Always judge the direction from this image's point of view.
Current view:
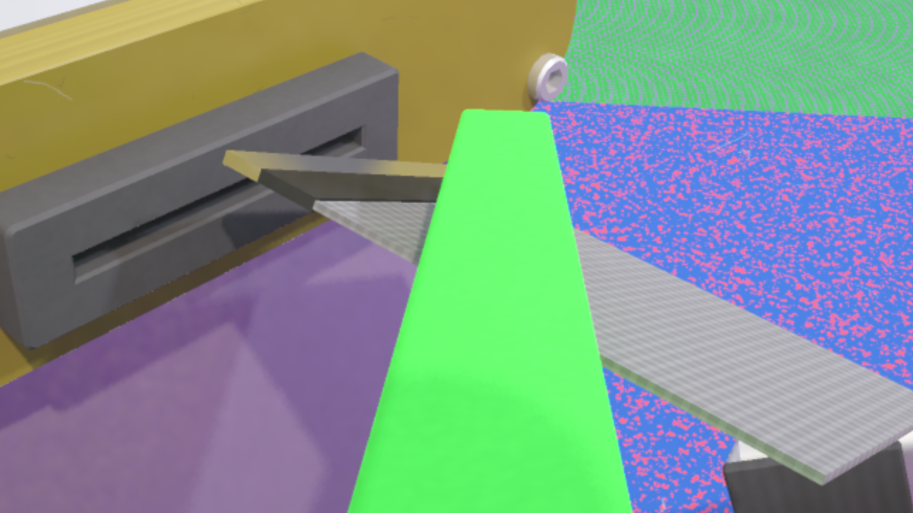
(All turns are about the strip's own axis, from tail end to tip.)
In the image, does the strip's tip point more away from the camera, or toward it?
away
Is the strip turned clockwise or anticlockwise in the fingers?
clockwise
